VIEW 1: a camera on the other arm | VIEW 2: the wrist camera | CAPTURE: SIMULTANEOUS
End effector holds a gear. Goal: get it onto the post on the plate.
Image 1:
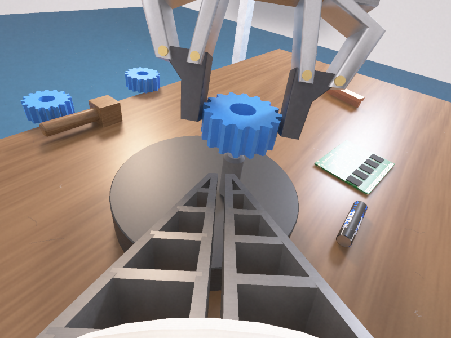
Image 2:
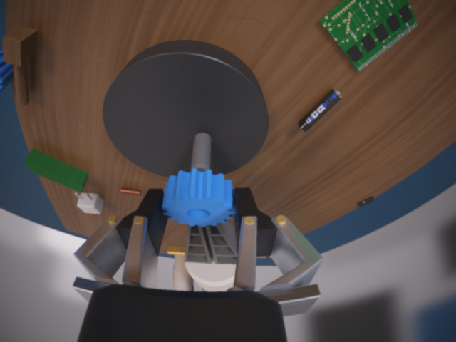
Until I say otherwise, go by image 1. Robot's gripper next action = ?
It's lined up and straight, so push it straight on.
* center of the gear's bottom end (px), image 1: [238, 136]
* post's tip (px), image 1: [234, 154]
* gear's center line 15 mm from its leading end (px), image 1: [242, 112]
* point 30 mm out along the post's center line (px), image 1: [242, 108]
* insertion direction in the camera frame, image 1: [-0.12, 0.77, 0.62]
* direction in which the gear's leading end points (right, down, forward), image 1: [-0.12, 0.77, 0.62]
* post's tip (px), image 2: [200, 171]
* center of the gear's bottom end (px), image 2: [199, 188]
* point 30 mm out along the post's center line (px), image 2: [198, 214]
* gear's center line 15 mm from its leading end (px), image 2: [198, 211]
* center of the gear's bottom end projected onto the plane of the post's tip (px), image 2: [200, 171]
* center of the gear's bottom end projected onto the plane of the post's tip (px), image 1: [234, 154]
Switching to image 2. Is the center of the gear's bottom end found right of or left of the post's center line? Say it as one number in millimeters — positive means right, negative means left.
0.1
